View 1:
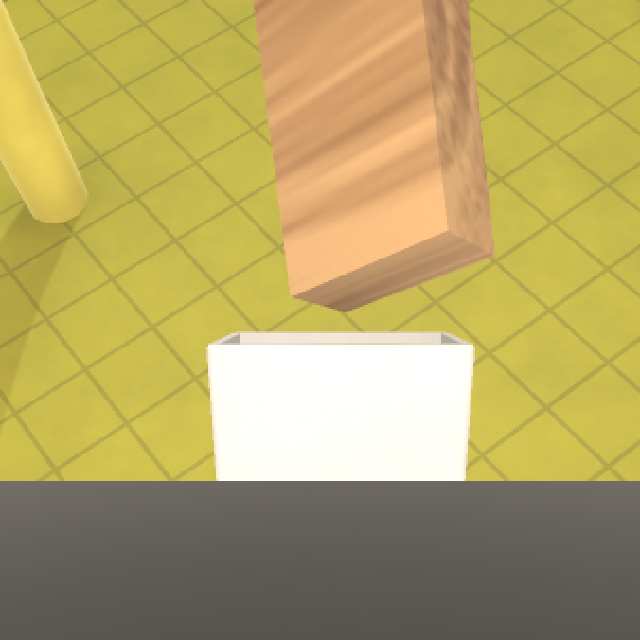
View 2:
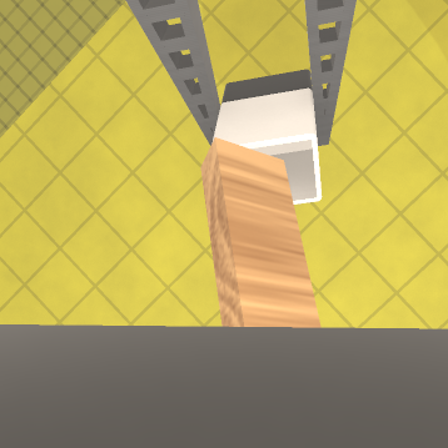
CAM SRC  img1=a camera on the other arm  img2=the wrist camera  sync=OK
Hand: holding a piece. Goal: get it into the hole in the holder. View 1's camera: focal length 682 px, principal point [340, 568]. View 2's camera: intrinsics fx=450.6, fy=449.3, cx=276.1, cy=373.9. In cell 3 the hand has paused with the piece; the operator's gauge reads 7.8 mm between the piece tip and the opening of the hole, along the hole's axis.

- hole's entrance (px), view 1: [340, 338]
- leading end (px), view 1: [389, 277]
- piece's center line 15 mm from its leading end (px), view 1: [374, 152]
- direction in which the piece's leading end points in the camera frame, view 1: [0.12, 0.99, 0.06]
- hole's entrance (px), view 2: [267, 176]
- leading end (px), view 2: [242, 163]
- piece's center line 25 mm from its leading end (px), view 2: [254, 230]
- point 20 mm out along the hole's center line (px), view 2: [266, 209]
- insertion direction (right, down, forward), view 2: [0.01, -0.77, 0.63]
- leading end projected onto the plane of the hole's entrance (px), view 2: [244, 152]
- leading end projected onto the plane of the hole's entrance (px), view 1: [388, 343]
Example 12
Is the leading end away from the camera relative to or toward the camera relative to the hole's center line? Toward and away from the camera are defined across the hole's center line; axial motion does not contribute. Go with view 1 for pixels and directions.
toward
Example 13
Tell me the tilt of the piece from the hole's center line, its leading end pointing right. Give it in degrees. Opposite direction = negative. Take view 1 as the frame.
8
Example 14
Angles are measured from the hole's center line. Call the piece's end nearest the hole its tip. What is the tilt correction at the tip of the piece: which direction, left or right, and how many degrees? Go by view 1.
Left, 8°
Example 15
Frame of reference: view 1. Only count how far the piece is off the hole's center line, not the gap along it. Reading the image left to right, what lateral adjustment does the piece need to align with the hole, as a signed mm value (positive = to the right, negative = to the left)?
-6.3 mm
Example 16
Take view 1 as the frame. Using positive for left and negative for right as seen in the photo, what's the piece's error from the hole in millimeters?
-6.3 mm
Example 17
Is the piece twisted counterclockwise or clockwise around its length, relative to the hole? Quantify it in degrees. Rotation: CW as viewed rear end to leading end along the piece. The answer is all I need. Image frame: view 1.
37° clockwise
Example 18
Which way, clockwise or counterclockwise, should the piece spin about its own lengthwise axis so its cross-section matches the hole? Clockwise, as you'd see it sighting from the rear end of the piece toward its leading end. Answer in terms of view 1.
counterclockwise
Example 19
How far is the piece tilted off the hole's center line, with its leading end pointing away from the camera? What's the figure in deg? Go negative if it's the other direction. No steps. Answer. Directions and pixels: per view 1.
-19
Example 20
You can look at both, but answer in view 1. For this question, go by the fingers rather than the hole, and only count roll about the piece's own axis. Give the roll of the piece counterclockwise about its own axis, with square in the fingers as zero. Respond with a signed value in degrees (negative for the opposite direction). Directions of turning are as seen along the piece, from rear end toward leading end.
-30
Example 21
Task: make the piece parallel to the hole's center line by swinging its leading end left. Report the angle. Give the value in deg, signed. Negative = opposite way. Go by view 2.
-12
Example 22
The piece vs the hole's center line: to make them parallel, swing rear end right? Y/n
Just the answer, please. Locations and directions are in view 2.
no
